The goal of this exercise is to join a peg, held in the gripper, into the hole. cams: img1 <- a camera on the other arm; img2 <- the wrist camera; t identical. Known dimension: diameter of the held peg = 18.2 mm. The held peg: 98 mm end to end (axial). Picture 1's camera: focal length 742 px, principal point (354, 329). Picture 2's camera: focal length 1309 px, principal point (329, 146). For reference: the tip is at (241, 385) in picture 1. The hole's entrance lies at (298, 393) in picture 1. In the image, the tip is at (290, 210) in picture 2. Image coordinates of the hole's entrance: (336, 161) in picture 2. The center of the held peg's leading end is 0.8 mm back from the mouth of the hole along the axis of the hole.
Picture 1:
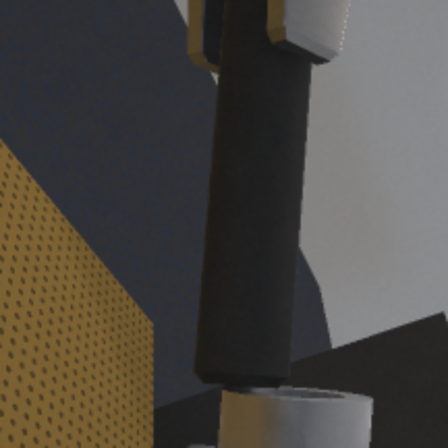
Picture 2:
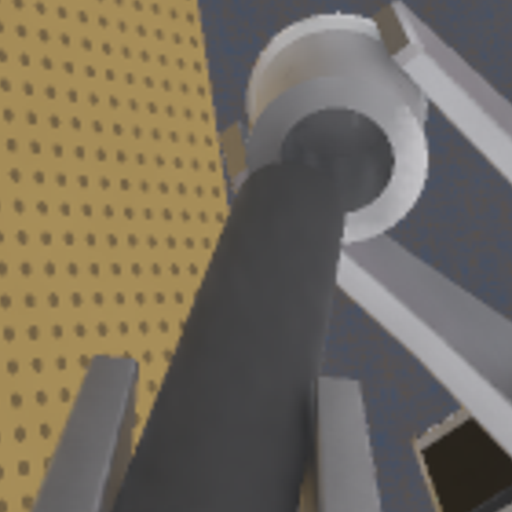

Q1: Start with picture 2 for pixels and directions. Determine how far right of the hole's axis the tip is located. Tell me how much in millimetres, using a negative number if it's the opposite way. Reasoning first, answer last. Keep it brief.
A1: Tip at (290, 210), hole at (336, 161)
Gap along the axis ≈ 0.8 mm
Pushed straight in, it lands at (290, 208)
Its miss has a component of 43.9 px left
Scale that way ≈ 6.2 px/mm
Offset = 43.9 / 6.2 = 7.1 mm
So: -7.1
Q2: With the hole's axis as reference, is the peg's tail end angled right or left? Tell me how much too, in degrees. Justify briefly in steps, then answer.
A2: Tip at (290, 210)
50 mm back along its center line: (250, 355)
If it were straight, that would be at (276, 380)
The difference has a component of 27.2 px left
At about 7.93 px/mm, that's 27.2 / 7.93 = 3.4 mm
Its tail end leans asin(3.4 / 50) = 4° that way, so its tip points right
So: 4 degrees left
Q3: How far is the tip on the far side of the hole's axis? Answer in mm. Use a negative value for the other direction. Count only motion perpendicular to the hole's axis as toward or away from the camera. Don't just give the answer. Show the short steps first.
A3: Picture 2: tip at (290, 210), hole at (336, 161)
Picture 1: tip at (241, 385), hole at (298, 393)
Let g be the gap along the axis, d the offset away from picture 2's camera, and s the offset to the right in picture 2
s ≈ -7.1 mm
In picture 2 it looks 7.9 mm out along the axis: 0.4 g + 0.92 d + 0.04 s = 7.9
In picture 1 it looks 0.6 mm out along the axis: 1.0 g - 0.06 d - 0.05 s = 0.6
Solving: g = 0.8 mm, d = 8.6 mm
So: 8.6
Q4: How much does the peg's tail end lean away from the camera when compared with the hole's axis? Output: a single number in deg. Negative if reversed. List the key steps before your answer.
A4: If it were straight, the peg would be seen about 26° from end-on
It's seen about 22° from end-on
Its tail end leans 26 - 22 = 4° towards the camera, so its tip points away from the camera
So: -4
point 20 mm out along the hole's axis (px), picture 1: (306, 290)
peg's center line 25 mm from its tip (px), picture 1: (251, 257)
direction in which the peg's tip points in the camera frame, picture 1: [-0.06, 0.99, -0.10]
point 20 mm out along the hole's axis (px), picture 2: (336, 216)
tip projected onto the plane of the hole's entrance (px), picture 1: (240, 389)
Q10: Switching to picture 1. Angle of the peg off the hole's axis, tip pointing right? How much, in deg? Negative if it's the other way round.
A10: 0
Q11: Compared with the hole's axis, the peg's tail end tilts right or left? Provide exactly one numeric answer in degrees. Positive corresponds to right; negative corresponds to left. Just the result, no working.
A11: 0
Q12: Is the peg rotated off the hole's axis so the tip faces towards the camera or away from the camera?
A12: towards
